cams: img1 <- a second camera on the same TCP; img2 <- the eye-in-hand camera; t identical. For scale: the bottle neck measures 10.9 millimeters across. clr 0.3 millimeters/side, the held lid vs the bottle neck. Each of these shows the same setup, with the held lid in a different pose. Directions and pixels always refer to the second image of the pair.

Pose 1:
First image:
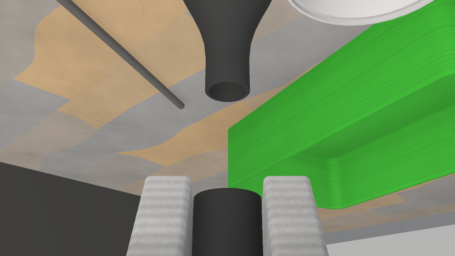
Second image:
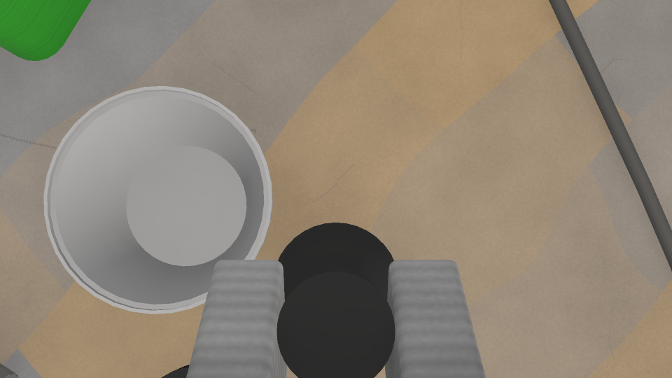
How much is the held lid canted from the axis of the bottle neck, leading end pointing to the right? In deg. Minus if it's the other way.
0
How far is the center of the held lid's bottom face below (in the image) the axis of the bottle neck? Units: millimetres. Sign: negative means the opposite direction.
0.0
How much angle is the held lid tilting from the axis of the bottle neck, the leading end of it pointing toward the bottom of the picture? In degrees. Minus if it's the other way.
0
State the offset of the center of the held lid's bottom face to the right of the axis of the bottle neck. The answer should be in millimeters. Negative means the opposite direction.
0.0
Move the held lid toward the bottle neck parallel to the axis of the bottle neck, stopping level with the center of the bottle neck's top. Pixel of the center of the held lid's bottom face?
(335, 301)

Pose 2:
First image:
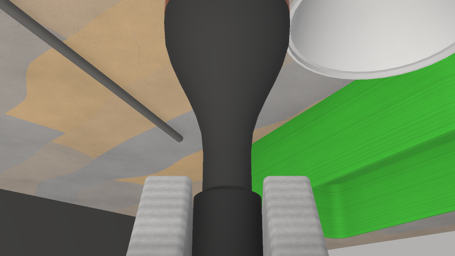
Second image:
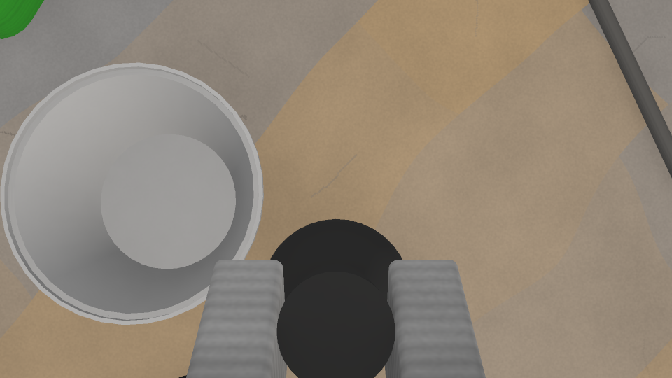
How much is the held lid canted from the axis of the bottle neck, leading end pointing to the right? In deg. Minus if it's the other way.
0
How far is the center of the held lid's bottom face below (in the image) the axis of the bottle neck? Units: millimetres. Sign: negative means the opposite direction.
0.0
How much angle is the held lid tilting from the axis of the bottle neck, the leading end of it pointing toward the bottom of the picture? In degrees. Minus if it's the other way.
0
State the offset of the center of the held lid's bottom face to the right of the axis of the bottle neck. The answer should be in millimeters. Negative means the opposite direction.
-0.1
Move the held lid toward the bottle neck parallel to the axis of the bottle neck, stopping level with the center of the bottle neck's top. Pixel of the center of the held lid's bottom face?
(335, 315)
